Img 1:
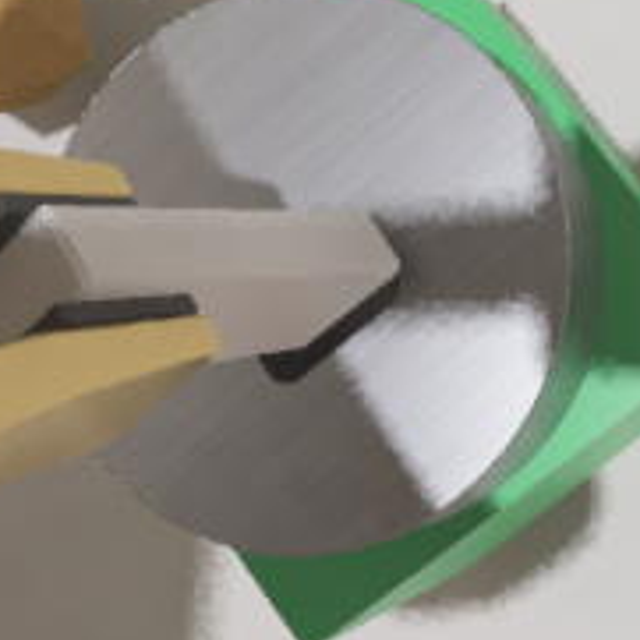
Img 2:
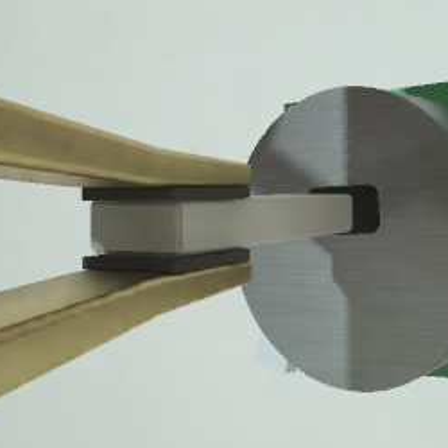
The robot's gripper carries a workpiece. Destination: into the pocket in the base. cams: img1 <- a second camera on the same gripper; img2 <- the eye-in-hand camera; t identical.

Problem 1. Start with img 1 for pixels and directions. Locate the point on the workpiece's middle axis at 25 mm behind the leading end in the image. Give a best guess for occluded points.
[239, 287]

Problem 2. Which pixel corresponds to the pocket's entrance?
[317, 305]

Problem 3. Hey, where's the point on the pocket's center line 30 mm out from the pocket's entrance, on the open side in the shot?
[230, 293]

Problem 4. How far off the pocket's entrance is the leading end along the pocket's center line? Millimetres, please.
4 mm

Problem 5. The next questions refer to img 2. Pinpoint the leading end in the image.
[319, 212]

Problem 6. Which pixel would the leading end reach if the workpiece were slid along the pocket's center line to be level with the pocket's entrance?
[328, 212]

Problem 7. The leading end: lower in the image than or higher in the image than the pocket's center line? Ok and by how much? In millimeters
0 mm

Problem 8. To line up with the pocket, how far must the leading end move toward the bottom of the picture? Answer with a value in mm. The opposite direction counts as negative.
0

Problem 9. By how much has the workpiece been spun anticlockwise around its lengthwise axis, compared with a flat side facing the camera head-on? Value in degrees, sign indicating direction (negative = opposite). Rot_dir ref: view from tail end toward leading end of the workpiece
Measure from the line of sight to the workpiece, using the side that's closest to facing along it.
-5

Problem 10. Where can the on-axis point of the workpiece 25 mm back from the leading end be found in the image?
[269, 216]

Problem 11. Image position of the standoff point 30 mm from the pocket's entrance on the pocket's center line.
[267, 215]

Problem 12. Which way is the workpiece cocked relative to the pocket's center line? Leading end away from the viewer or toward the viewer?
Away

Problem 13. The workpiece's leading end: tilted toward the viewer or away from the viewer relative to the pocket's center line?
Away

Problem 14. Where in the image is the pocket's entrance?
[342, 210]

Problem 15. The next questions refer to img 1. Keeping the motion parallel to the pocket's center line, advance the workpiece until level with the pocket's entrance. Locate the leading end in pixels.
[342, 282]

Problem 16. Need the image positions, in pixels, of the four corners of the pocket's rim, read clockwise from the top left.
[230, 319], [354, 216], [408, 291], [282, 393]

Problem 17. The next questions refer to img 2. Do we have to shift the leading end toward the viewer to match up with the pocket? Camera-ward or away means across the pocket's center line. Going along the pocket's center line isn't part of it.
Yes

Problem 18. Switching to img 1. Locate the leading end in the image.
[332, 280]

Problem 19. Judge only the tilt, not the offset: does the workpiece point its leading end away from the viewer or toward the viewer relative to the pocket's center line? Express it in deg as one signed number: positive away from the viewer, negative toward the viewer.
-6
